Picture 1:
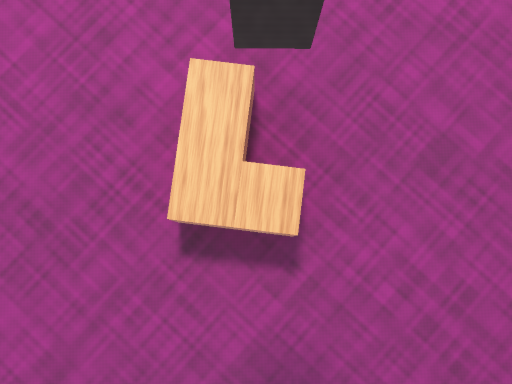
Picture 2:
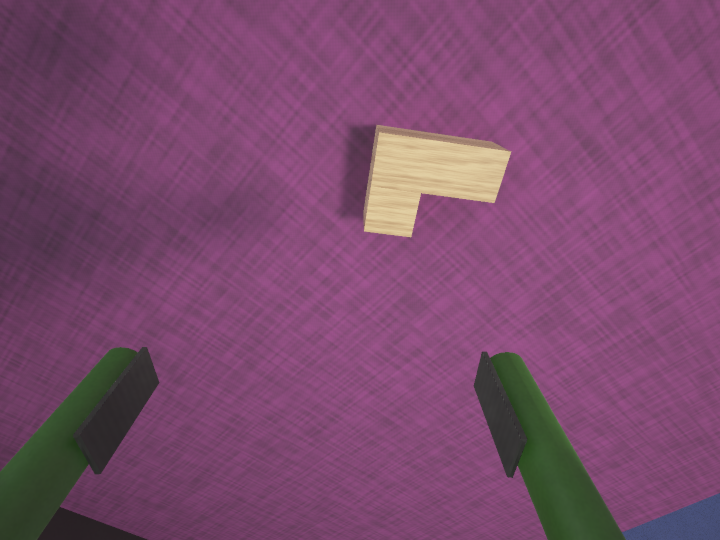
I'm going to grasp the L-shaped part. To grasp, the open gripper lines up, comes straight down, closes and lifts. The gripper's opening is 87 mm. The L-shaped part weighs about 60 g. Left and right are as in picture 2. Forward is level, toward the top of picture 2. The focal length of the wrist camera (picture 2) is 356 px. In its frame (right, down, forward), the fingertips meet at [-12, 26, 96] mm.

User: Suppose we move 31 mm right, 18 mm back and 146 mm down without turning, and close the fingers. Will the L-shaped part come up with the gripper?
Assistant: Yes

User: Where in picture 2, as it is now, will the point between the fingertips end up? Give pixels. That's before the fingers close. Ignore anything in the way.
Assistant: [388, 225]
